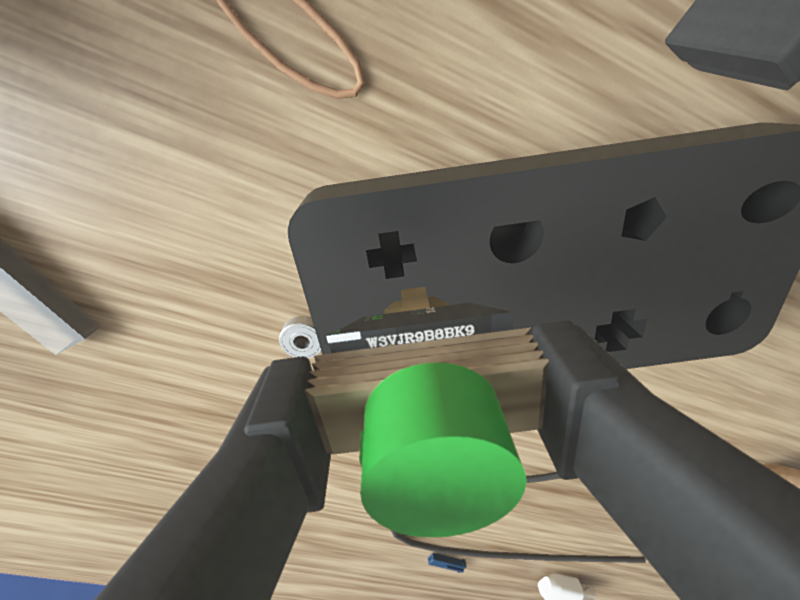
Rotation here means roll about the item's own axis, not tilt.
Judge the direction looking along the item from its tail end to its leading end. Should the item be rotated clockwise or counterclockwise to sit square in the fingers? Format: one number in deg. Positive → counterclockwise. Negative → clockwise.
0
